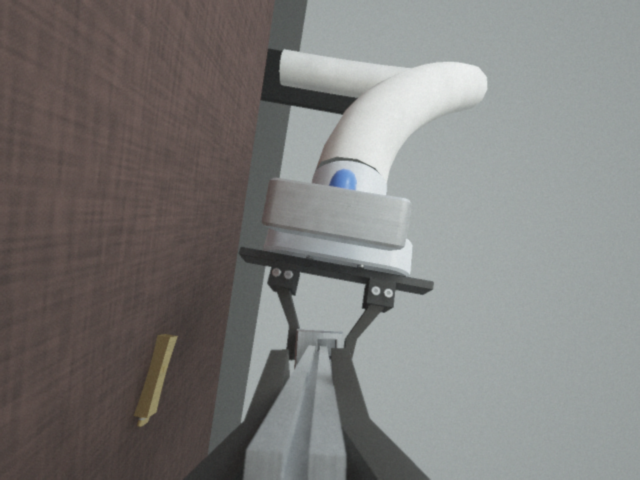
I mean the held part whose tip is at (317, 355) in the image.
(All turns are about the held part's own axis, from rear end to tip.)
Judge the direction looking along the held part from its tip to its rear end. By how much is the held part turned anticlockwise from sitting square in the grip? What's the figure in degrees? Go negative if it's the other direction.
4
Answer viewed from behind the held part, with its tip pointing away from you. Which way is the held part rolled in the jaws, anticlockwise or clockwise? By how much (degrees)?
Clockwise, 4°
